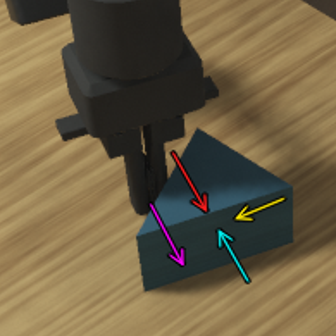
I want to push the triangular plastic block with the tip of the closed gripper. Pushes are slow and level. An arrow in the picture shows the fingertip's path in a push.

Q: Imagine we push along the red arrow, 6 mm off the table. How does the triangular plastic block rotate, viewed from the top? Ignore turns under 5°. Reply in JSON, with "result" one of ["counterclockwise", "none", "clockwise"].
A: {"result": "clockwise"}
